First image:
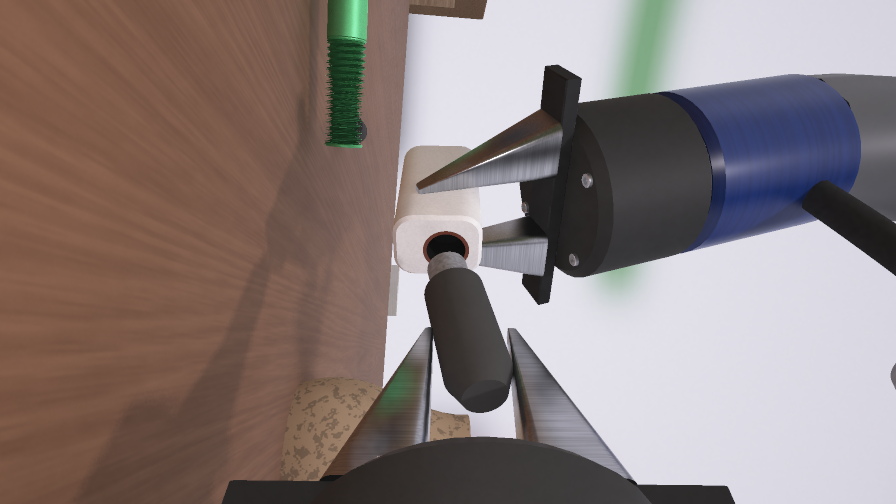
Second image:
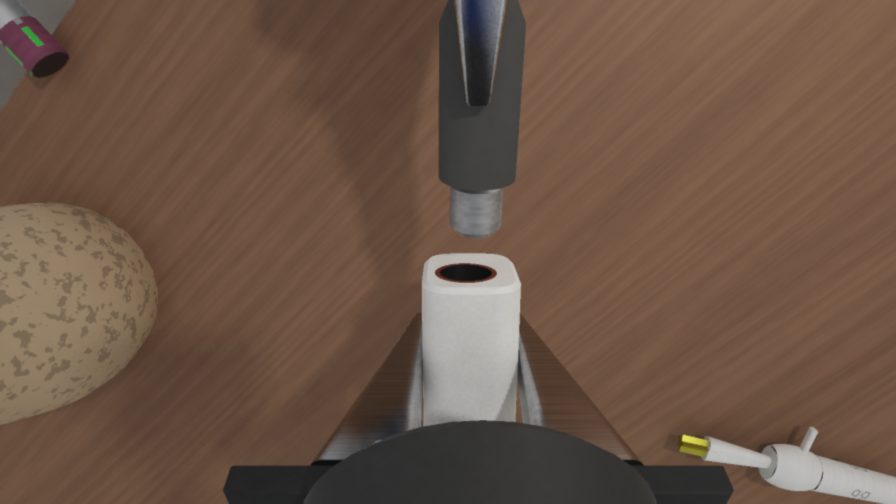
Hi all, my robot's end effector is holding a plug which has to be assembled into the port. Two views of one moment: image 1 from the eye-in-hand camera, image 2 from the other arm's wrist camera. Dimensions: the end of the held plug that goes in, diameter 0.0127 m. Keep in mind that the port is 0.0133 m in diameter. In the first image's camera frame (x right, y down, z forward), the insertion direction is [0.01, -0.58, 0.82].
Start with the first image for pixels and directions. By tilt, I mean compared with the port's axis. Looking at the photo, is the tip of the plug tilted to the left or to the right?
To the left.
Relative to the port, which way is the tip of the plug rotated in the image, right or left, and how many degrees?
Left, 10.6 degrees
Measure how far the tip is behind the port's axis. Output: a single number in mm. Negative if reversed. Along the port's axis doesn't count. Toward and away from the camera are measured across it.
-2.2
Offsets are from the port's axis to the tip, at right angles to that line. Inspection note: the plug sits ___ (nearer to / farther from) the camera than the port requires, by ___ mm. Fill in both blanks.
Nearer to, 2.2 mm
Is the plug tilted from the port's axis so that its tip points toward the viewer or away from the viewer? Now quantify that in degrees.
away, 0.6 degrees
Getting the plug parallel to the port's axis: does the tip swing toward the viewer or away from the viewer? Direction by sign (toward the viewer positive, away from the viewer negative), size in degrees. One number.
0.6
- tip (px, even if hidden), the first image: (445, 264)
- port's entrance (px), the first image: (446, 250)
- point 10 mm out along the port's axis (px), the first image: (445, 268)
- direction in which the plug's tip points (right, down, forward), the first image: [-0.17, -0.56, 0.81]
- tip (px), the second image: (475, 230)
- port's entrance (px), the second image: (465, 272)
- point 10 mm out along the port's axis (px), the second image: (466, 234)
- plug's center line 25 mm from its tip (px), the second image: (478, 130)
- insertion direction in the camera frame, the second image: [0.00, 0.96, 0.28]
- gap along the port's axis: 10.9 mm
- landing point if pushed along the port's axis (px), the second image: (474, 272)
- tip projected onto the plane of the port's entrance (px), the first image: (446, 245)
